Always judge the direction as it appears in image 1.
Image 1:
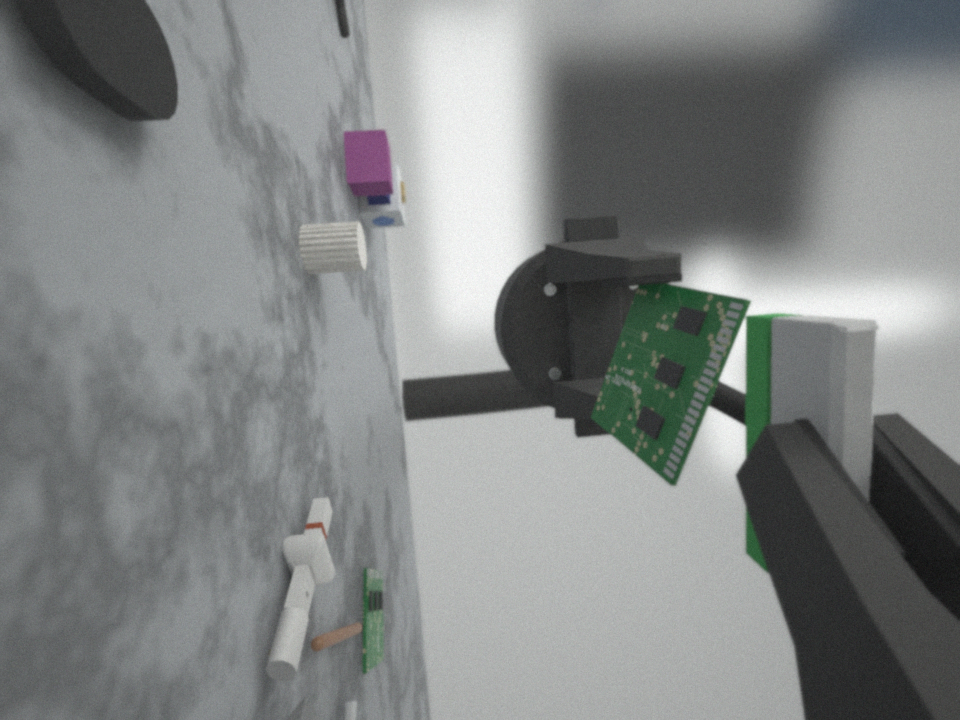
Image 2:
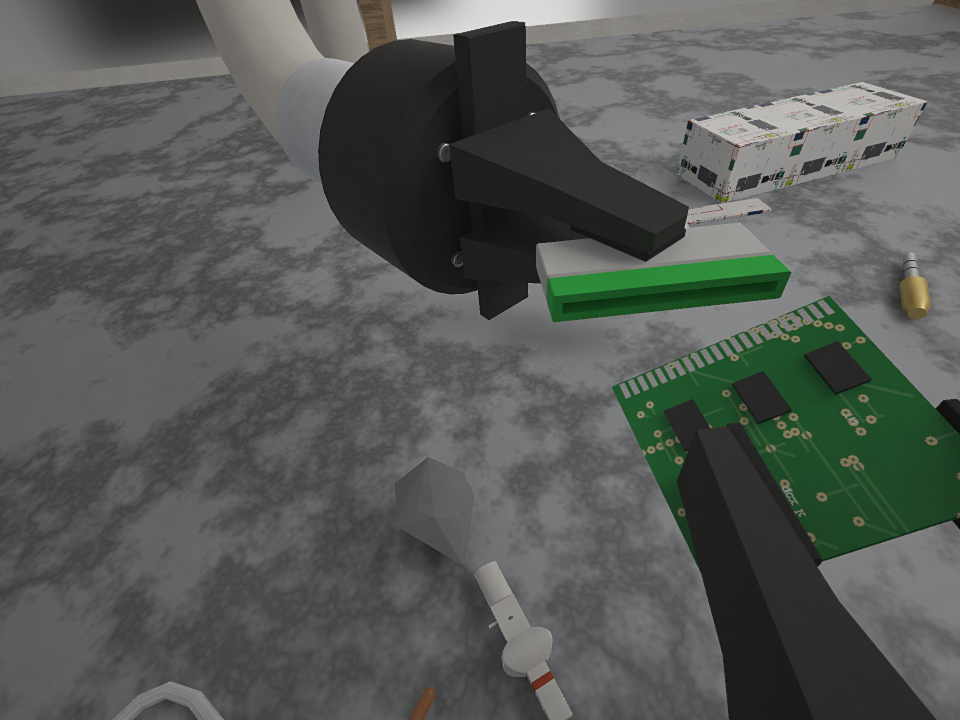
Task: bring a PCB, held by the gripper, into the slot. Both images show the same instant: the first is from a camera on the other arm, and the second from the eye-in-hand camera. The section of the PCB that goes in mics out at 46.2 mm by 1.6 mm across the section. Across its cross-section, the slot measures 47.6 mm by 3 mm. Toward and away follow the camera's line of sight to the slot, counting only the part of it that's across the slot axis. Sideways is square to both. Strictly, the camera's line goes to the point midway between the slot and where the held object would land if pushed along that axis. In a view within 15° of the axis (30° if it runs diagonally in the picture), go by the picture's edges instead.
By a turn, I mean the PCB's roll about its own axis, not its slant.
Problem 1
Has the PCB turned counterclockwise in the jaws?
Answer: No

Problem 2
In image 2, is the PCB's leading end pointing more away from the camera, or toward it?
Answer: Away

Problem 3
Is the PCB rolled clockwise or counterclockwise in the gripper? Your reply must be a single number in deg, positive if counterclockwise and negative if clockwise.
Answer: -20
